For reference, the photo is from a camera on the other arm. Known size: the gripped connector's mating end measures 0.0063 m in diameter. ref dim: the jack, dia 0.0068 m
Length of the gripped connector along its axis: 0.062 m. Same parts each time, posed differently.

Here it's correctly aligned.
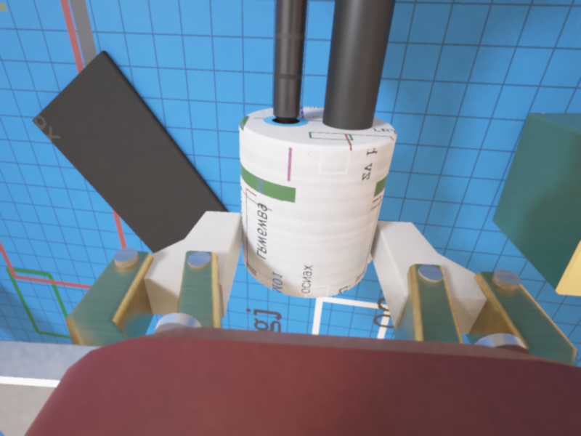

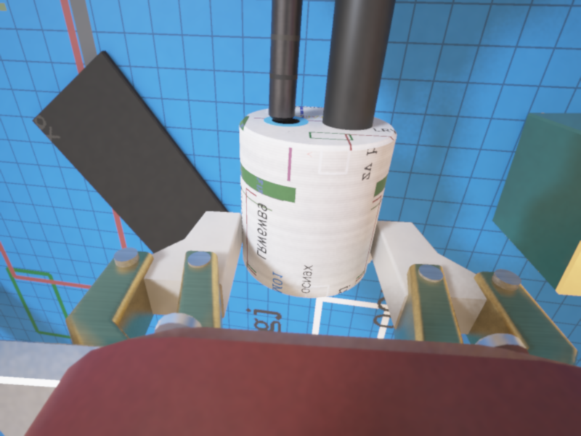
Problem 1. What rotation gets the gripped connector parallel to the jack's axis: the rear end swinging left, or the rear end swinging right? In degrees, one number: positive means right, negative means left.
-1
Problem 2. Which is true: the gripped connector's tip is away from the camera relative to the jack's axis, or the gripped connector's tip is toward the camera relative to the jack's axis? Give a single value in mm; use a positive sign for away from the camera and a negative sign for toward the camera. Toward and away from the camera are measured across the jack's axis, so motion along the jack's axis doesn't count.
0.7

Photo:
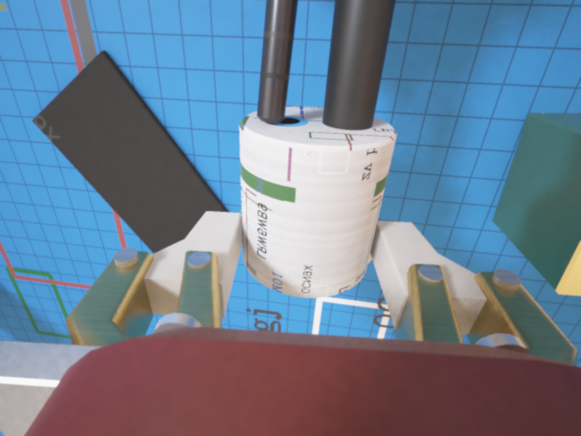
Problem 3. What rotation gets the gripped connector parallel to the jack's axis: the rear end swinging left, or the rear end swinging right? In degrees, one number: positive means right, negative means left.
-4
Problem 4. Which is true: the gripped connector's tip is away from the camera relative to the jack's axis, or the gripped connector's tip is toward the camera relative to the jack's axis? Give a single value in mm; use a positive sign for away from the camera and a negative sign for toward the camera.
-3.3

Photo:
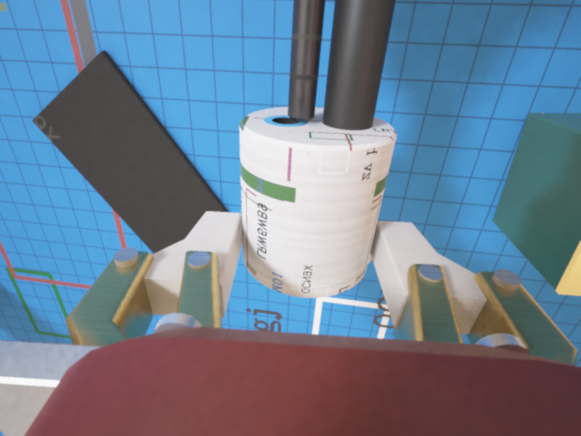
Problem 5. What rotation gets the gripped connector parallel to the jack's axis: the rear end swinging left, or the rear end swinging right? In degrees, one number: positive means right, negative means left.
0
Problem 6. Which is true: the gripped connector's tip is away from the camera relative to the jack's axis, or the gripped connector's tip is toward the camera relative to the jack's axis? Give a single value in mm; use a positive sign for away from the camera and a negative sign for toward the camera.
-0.2

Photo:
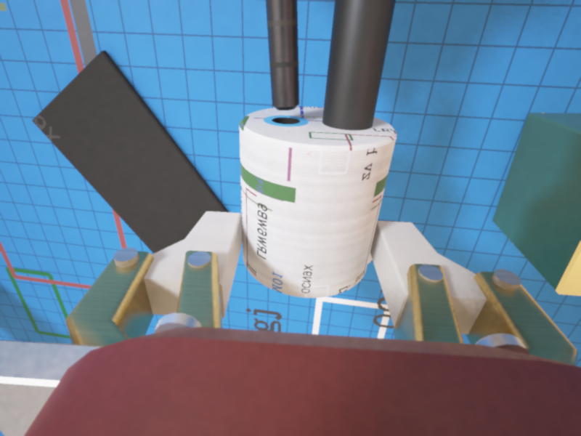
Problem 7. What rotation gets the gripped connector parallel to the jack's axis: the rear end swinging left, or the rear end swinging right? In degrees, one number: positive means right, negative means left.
5
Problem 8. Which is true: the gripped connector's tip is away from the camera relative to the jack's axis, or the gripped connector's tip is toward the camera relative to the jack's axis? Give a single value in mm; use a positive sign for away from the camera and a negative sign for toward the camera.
0.0
